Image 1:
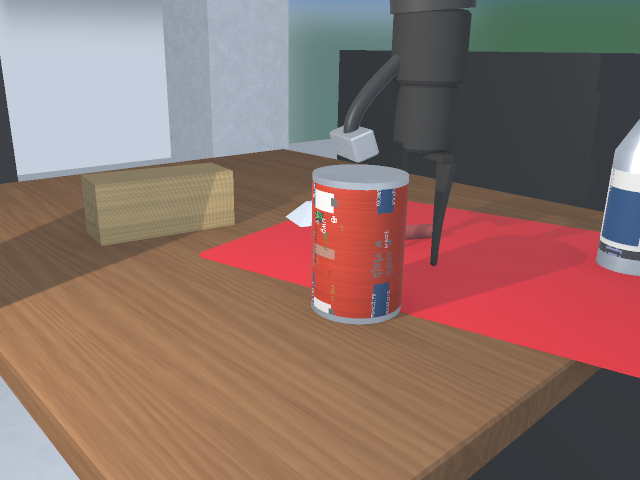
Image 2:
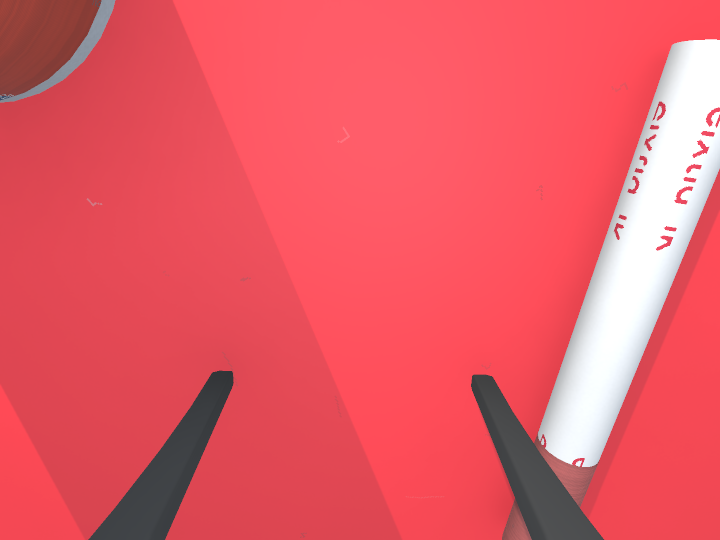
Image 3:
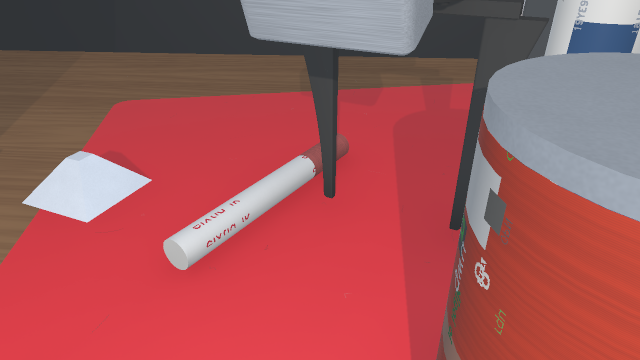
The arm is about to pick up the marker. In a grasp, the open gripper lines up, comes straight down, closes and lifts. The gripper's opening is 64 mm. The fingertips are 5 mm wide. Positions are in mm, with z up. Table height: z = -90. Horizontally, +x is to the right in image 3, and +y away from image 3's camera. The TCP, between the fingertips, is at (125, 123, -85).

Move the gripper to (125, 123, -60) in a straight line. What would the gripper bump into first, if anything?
Nothing
